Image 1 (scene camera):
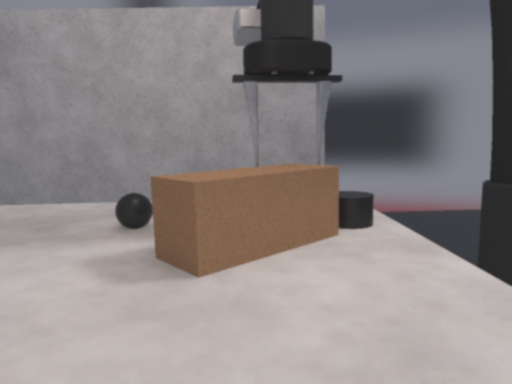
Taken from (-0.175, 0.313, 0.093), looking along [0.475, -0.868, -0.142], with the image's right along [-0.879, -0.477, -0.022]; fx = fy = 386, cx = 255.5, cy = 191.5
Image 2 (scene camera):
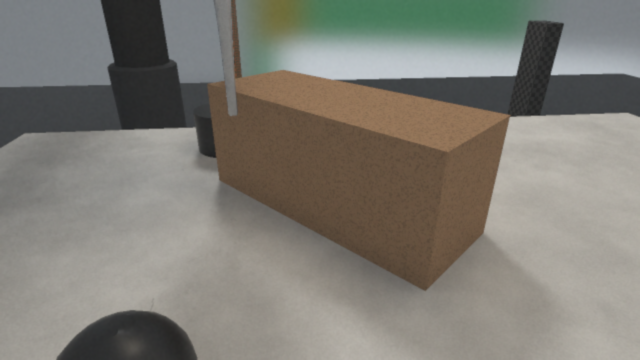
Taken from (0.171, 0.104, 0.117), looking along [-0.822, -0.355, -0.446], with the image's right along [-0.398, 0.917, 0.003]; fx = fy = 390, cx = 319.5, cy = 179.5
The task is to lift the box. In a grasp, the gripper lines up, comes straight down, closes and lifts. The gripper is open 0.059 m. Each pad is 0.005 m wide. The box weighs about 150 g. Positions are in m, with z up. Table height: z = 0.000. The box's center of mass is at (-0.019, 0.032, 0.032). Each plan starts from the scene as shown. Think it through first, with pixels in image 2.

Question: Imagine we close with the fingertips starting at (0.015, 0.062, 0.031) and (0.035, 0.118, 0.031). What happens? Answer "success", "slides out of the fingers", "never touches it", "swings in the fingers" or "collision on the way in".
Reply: Open fingertips: (371, 191) and (499, 243)
Their height above the table: 0.031 m
Way in: a finger hits the box at (378, 123).
Answer: collision on the way in

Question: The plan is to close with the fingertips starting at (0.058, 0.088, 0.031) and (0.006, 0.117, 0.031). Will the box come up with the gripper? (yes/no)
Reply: Open fingertips: (405, 258) and (498, 207)
Their height above the table: 0.031 m
Way in: clear.
Between the pads: nothing. They close 0.002 m to the side of it.
Answer: no
